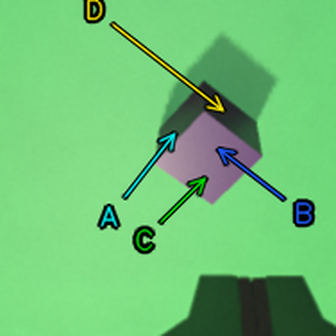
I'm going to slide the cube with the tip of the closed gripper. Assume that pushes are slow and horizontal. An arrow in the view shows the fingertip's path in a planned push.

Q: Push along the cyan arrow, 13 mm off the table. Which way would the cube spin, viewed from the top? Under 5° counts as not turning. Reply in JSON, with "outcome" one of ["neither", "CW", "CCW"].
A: {"outcome": "CW"}

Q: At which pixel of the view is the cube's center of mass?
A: (207, 141)

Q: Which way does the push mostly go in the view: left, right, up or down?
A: up

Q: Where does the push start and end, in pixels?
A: From (125, 197) to (174, 134)
